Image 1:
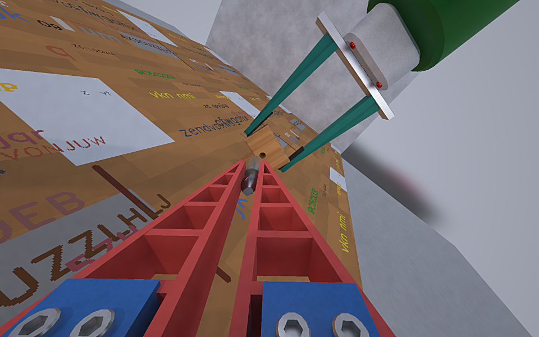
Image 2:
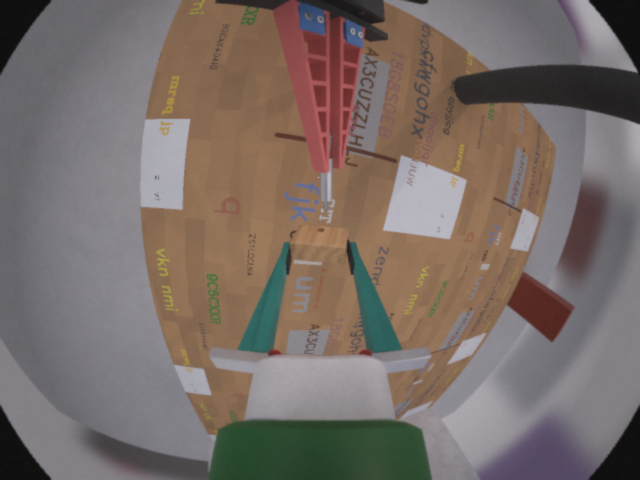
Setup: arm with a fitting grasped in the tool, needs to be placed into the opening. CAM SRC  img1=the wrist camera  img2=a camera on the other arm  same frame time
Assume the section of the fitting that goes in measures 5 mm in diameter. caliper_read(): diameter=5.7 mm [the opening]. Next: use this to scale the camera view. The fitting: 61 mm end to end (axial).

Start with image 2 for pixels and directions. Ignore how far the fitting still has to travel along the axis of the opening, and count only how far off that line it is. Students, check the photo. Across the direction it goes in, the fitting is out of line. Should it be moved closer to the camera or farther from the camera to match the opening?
Closer
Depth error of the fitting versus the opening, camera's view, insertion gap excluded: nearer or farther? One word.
farther
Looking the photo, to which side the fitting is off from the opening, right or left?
Right
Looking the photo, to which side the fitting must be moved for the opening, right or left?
Left
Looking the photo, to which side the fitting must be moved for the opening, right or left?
Left
